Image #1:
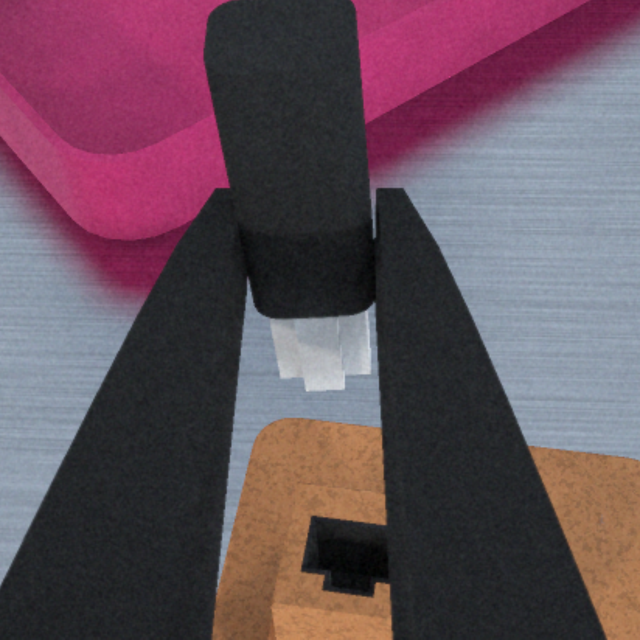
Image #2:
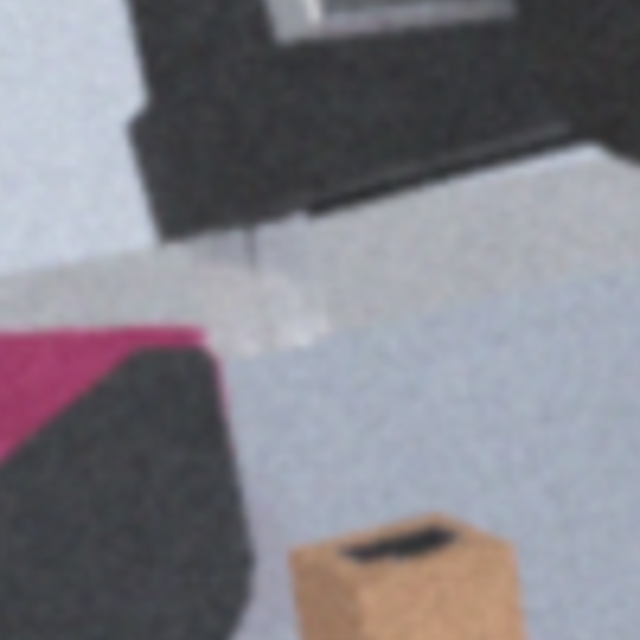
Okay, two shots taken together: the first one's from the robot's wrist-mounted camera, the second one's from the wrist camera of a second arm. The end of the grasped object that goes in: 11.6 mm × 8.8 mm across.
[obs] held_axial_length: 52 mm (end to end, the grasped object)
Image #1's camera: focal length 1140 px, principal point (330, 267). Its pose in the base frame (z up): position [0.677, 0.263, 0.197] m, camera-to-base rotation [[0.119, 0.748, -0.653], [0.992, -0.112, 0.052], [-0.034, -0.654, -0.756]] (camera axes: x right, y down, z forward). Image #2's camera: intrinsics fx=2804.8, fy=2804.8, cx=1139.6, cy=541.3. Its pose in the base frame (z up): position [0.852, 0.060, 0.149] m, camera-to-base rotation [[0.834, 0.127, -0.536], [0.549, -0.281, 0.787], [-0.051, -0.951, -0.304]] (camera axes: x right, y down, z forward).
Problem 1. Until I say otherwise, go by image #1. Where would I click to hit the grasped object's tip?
(325, 356)
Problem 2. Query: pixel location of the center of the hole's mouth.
(354, 549)
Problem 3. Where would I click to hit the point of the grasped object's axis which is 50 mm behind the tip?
(282, 48)
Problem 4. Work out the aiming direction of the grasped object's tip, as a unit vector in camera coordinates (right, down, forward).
[0.08, 0.66, 0.75]
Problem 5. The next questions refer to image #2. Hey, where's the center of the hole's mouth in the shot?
(399, 544)
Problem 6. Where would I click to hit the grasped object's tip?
(270, 343)
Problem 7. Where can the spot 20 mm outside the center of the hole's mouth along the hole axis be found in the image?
(376, 378)
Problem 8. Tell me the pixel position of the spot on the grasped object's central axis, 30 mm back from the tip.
(219, 88)
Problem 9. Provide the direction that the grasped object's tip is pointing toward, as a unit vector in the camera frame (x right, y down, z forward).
[0.09, 0.94, 0.33]
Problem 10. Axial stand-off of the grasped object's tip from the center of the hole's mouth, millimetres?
22.9 mm
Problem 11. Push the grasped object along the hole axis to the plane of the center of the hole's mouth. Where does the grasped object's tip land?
(298, 530)
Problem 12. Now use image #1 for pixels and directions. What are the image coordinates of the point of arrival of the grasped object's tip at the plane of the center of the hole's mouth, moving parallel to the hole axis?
(331, 450)
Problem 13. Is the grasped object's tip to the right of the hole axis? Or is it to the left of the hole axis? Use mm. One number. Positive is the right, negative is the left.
-2.5
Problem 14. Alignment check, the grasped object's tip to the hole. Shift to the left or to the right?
right
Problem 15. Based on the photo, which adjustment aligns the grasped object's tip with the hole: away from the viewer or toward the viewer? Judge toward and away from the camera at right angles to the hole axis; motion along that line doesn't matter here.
toward
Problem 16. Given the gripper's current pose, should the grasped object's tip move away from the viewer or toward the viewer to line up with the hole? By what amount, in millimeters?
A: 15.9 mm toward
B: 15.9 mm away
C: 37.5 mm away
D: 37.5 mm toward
A
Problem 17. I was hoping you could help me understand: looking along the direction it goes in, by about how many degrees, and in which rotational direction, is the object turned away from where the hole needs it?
9° counterclockwise
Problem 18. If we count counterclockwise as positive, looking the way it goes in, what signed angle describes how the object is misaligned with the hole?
9°
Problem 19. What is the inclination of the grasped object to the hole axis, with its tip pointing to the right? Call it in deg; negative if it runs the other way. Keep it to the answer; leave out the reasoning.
3
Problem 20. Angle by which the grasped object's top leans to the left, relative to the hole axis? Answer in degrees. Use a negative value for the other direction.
3
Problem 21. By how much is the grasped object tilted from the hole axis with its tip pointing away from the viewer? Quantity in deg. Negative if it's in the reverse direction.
-1
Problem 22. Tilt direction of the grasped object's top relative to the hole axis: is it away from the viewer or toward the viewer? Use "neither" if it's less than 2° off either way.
neither
